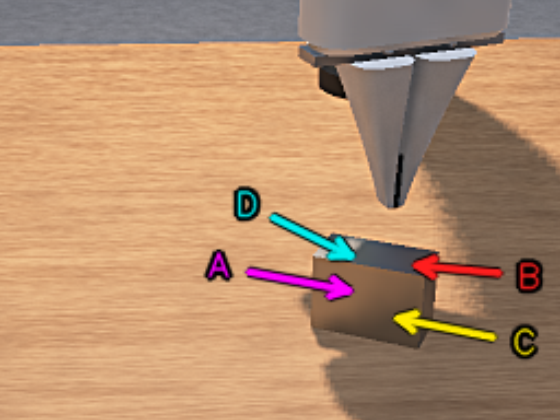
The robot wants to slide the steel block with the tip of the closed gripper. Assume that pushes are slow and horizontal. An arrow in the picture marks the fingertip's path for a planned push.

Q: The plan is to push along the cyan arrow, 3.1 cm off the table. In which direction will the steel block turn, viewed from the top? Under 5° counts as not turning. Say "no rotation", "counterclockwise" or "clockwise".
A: no rotation
